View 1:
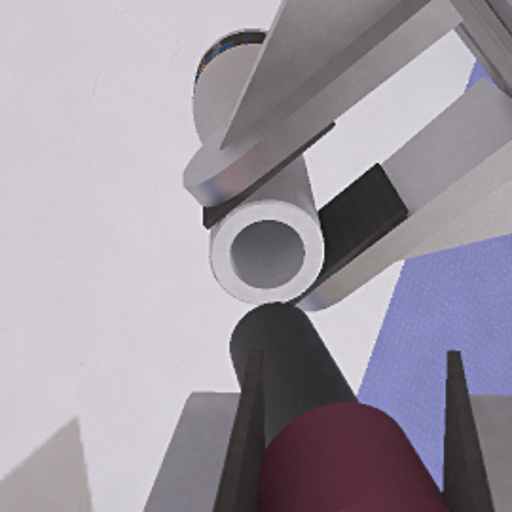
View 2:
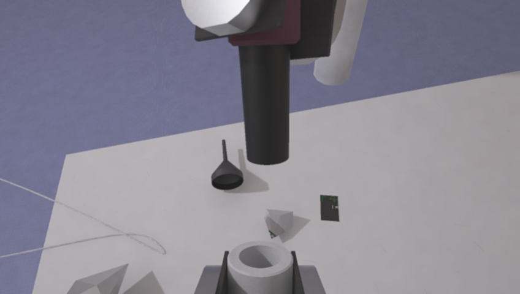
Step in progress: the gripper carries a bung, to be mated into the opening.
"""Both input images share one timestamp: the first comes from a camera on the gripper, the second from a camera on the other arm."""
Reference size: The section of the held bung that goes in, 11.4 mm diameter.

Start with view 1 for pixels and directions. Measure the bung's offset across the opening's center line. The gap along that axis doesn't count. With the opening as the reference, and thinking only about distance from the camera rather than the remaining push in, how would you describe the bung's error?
Closer to the camera than the target

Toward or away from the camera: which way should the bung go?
Away from the camera

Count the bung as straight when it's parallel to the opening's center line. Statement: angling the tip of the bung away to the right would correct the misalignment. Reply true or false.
true

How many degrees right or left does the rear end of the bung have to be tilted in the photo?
9.7° left.

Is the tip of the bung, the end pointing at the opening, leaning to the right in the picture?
No

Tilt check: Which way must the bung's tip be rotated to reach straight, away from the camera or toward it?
The tip must be rotated 3.5° toward the camera.
